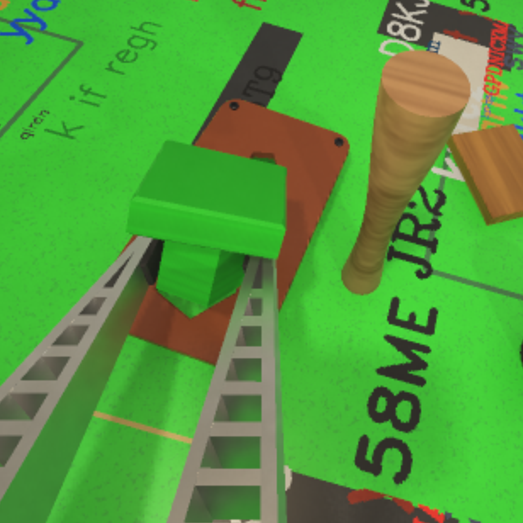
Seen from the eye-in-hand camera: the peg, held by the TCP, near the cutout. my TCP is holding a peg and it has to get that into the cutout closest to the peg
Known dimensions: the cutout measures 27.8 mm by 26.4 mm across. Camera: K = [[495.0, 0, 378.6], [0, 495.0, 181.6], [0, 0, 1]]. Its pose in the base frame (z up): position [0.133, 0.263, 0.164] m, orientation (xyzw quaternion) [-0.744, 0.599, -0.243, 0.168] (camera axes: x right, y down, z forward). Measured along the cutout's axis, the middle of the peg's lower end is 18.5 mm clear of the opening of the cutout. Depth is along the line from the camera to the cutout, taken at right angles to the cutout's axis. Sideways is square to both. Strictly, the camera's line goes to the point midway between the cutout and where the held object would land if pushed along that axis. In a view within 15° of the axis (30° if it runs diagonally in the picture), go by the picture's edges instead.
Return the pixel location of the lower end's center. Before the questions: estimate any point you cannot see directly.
(199, 277)
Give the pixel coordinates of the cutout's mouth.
(197, 277)
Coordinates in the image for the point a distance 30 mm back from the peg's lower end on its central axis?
(217, 197)
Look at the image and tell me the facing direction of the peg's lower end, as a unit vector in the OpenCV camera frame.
[-0.32, 0.86, 0.39]
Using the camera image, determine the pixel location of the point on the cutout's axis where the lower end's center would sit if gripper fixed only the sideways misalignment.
(189, 256)
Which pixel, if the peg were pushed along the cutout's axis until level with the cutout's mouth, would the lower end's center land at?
(206, 297)
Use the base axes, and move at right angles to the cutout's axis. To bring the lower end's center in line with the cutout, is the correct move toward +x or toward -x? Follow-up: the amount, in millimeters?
+x, 6.3 mm
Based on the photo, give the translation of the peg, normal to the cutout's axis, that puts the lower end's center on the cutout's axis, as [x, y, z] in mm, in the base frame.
[6.3, 5.5, 0.0]
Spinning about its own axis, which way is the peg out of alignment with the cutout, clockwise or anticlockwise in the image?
It's out anticlockwise.
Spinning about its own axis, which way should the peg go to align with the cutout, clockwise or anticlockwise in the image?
It should go clockwise.
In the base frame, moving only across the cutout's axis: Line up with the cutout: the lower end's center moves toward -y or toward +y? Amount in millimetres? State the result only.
+y, 5.5 mm
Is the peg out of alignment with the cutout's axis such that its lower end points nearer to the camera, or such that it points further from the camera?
Nearer
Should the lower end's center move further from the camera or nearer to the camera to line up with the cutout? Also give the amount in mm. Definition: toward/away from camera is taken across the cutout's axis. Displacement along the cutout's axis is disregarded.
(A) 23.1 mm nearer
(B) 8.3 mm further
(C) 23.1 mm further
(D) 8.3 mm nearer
B
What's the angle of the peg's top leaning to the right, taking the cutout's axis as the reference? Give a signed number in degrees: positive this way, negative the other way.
+24.0
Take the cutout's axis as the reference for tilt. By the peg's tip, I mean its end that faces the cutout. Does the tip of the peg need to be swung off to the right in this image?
Yes.
